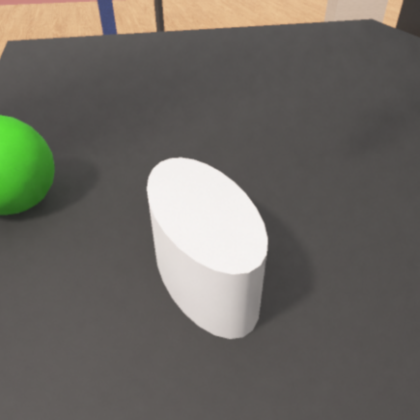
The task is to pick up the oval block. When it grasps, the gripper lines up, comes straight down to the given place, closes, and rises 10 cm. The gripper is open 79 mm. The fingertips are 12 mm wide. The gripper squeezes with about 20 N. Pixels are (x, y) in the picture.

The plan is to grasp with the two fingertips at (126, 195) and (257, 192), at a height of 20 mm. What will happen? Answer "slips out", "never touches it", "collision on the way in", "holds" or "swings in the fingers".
slips out
